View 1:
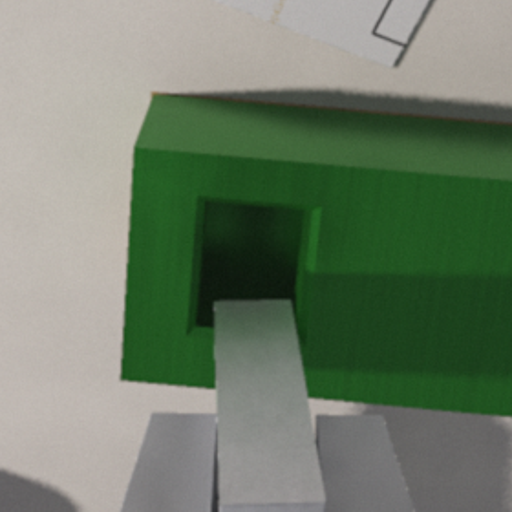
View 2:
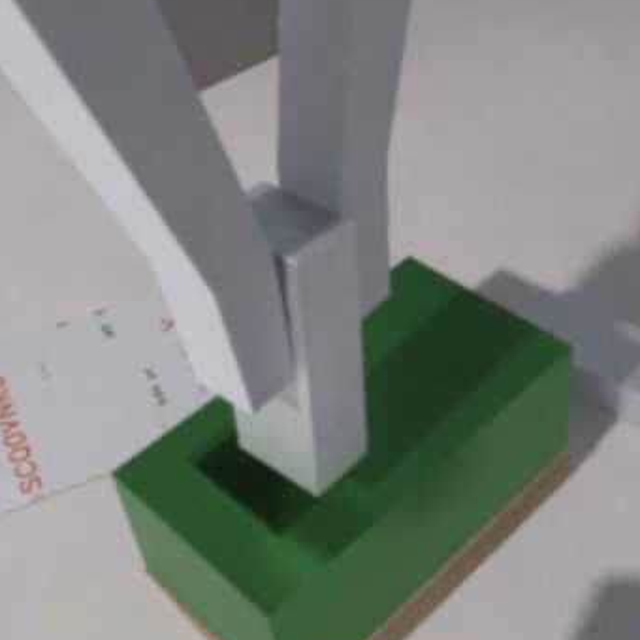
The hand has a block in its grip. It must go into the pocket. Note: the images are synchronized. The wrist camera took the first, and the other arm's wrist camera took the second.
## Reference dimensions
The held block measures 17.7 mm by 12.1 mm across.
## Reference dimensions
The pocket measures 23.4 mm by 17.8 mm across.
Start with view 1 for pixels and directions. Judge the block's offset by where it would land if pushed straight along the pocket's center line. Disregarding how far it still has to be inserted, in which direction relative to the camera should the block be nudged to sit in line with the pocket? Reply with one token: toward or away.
toward
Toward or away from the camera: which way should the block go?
Toward the camera
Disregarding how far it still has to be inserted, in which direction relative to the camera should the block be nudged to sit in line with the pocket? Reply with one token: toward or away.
toward
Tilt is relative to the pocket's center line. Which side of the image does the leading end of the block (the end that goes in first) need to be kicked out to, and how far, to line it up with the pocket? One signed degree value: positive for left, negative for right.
-4°
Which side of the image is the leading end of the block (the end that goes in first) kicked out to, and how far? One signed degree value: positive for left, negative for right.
4°
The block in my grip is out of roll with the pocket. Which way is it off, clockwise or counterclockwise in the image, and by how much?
Counterclockwise, by 5°.
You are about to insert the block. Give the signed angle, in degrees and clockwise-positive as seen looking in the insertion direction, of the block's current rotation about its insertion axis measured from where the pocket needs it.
-5°
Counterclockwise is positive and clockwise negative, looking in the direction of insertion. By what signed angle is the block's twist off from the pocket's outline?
+5°
